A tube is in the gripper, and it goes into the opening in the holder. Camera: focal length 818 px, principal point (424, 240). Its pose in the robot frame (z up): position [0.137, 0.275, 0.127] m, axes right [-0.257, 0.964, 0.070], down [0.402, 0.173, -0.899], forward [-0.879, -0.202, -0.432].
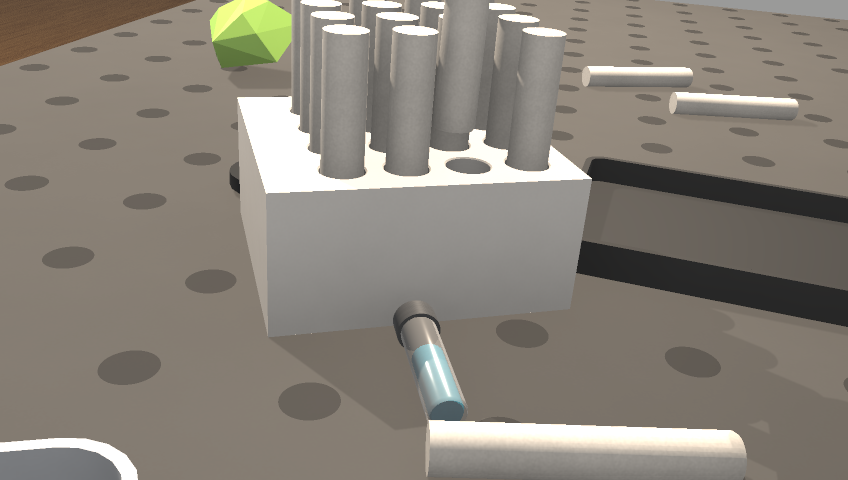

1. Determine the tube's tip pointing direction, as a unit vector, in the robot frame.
[0.09, 0.00, -1.00]
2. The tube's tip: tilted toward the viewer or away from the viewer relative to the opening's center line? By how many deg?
toward, 5°
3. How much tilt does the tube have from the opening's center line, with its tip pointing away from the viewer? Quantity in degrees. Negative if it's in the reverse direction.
-5
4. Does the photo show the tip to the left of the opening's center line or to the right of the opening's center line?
left
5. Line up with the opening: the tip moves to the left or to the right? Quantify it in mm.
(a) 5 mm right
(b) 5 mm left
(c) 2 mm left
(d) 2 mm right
a
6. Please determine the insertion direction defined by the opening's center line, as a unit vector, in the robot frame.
[0.00, 0.00, -1.00]
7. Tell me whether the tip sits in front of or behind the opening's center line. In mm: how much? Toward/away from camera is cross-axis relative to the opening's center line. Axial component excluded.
behind, 1 mm
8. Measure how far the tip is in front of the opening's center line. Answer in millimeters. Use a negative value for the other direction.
-1
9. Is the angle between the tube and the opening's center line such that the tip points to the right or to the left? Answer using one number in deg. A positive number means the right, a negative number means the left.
-1
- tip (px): (453, 128)
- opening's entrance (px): (468, 165)
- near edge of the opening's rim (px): (467, 173)
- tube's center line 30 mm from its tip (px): (464, 22)
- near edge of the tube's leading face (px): (452, 132)
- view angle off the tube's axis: 77°
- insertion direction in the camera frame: [-0.07, 0.90, 0.43]
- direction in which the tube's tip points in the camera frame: [-0.09, 0.93, 0.36]
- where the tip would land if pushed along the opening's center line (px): (450, 162)
